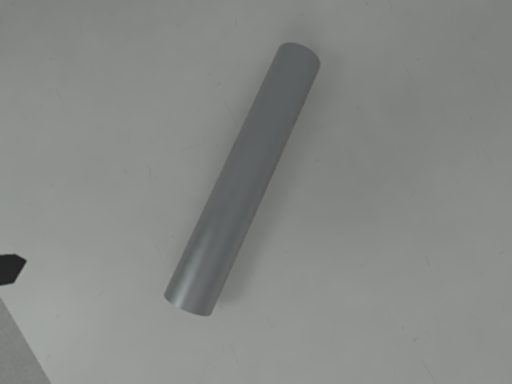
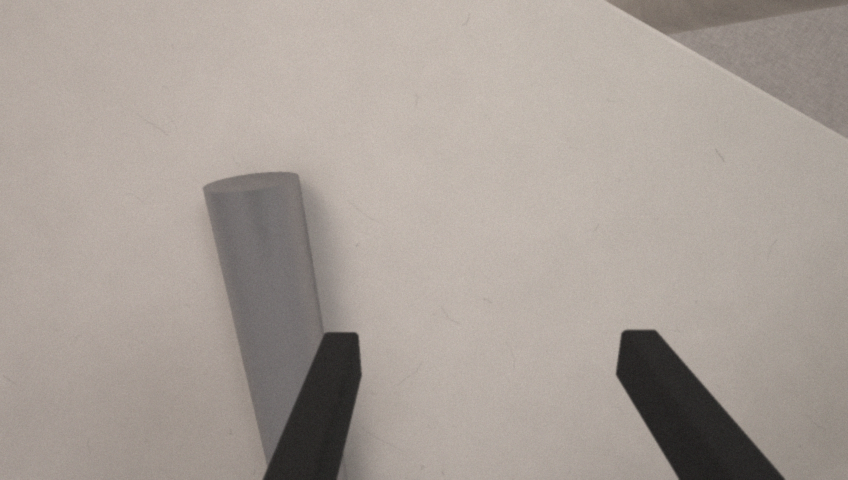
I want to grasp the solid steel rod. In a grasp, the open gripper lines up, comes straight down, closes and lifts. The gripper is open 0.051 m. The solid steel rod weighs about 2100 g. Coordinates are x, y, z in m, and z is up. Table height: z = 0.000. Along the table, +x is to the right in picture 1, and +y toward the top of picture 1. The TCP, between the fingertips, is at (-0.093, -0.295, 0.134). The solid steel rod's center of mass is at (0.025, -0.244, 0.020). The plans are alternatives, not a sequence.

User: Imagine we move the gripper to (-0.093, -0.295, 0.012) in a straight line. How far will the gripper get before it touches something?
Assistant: All the way

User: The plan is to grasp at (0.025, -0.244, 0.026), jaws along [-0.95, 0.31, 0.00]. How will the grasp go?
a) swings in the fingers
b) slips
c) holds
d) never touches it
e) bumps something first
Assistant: b

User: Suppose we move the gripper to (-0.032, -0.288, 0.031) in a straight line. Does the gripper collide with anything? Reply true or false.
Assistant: true

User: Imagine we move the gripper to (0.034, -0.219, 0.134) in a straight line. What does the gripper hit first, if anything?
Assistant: Nothing

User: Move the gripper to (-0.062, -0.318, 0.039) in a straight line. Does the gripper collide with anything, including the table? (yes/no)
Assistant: no
